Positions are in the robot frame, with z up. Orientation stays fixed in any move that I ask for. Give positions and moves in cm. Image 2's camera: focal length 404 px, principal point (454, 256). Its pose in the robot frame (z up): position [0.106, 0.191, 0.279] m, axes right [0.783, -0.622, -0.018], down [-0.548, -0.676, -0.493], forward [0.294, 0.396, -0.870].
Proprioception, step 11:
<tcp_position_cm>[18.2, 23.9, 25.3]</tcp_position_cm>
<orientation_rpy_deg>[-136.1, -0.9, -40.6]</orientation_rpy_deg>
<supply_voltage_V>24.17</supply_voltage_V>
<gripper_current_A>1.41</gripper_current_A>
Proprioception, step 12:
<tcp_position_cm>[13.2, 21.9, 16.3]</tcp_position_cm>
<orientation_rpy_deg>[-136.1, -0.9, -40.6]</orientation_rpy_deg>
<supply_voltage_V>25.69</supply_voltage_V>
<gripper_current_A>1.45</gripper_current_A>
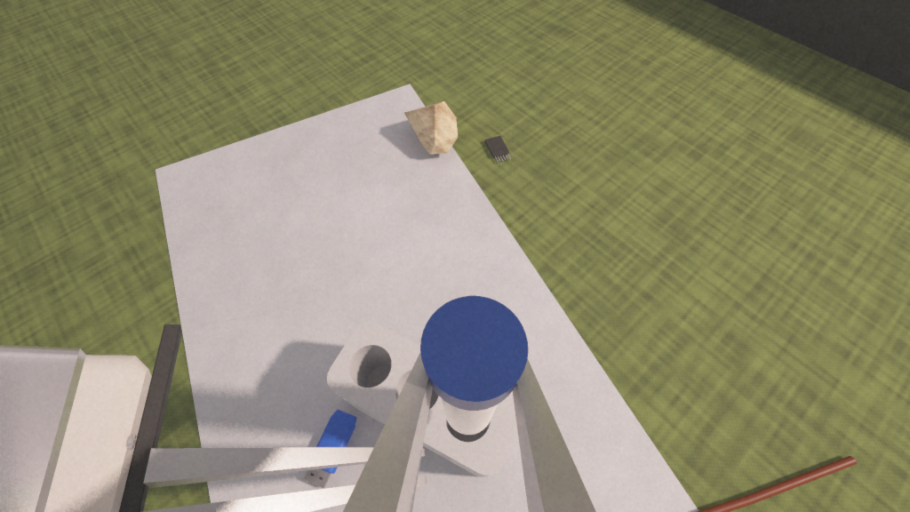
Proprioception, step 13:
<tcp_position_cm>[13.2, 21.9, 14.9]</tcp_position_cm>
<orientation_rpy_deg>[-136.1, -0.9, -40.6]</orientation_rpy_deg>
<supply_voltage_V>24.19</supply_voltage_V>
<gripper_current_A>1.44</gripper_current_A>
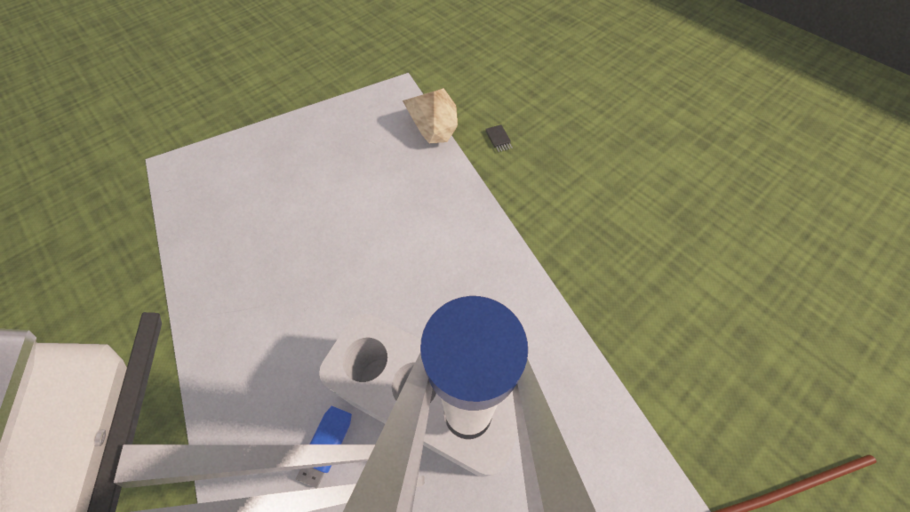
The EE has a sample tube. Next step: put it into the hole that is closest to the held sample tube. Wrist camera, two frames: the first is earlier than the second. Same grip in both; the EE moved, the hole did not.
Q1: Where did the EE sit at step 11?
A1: [18.2, 23.9, 25.3]
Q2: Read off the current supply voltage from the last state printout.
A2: 24.19 V
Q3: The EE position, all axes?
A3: [13.2, 21.9, 14.9]
